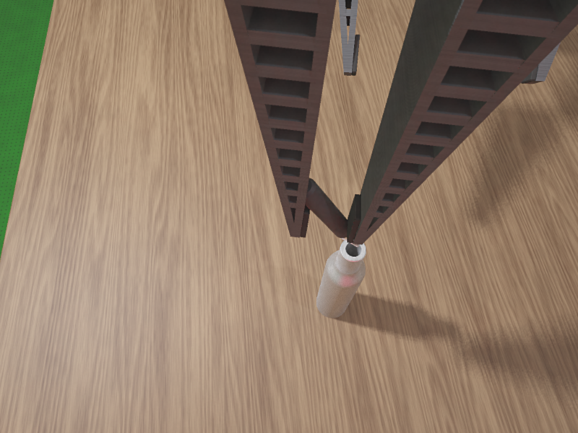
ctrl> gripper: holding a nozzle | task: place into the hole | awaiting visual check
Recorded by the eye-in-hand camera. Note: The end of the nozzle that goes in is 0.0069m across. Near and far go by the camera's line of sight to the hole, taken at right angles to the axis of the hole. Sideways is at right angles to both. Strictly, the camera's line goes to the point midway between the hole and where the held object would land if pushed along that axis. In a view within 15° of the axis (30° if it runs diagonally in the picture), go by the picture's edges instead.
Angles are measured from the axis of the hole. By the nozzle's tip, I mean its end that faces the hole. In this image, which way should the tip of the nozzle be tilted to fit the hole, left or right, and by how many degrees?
Left, 25 degrees
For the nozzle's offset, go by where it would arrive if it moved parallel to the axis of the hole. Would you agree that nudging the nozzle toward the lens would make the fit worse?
Yes
